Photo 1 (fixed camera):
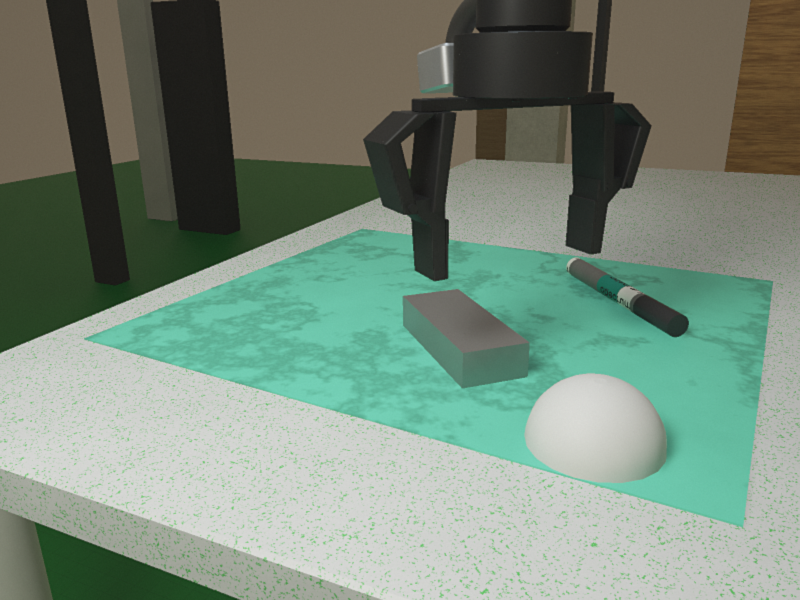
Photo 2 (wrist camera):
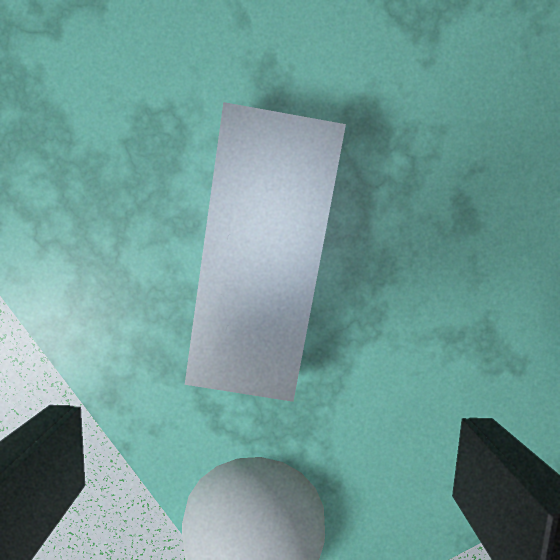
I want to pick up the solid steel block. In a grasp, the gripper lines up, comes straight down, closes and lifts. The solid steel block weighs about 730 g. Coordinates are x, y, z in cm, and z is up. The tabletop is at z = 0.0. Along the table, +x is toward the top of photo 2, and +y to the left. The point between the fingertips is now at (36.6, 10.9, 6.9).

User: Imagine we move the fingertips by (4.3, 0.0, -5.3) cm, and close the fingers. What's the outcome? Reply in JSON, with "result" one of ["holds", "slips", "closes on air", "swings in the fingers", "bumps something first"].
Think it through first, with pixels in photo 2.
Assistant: Open fingertips: (148, 256) and (400, 264)
Their height above the table: 1.6 cm
Way in: clear.
The fingers overlap it by 0.6 cm from their tips.
Width at the pads: 4.3 cm
Once gripped, the pads press on it about 5° from head-on.
Weight: about 730 g
Center of mass: (262, 258), 0.0 cm horizontally from the middle of where it's gripped
The pads can hold that.
Answer: {"result": "holds"}

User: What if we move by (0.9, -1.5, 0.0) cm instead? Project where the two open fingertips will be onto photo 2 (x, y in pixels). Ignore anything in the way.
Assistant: (143, 411) and (520, 422)

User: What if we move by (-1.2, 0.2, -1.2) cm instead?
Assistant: (100, 459) and (425, 468)

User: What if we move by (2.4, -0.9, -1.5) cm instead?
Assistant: (134, 335) and (469, 346)

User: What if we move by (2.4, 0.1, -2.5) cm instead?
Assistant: (117, 325) and (421, 335)

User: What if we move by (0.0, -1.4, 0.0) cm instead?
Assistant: (138, 446) and (509, 457)
